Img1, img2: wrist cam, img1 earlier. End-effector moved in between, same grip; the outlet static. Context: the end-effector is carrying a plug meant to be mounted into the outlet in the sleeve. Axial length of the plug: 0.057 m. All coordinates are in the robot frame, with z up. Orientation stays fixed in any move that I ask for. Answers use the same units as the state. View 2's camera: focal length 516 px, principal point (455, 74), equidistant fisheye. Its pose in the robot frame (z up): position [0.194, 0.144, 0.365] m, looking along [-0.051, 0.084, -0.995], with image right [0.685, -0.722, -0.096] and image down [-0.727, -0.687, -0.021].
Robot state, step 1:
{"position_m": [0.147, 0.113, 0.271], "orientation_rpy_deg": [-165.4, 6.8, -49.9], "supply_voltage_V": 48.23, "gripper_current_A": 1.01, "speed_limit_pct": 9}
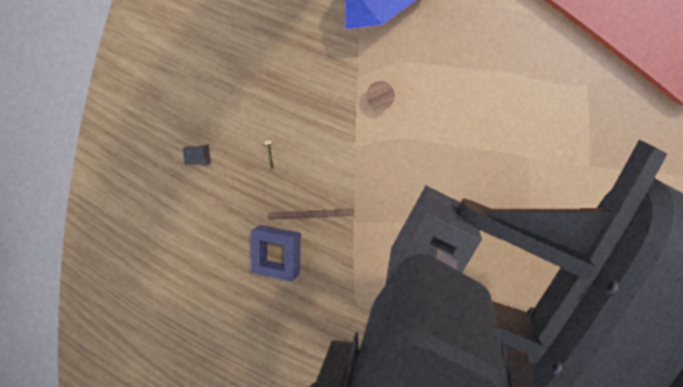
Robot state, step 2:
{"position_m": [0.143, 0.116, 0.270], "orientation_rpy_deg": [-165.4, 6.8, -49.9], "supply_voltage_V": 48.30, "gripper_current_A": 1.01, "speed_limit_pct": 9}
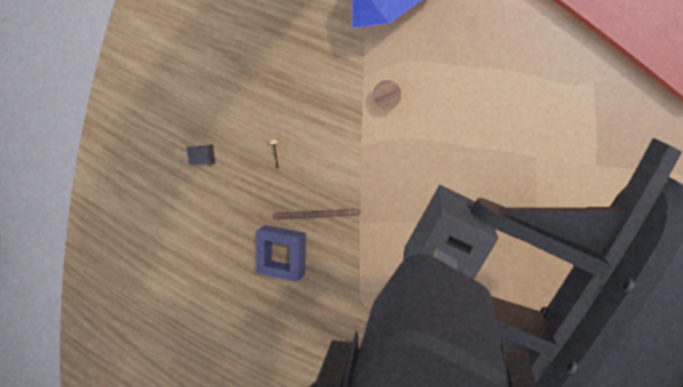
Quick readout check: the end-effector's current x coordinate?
0.143
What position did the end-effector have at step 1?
[0.147, 0.113, 0.271]
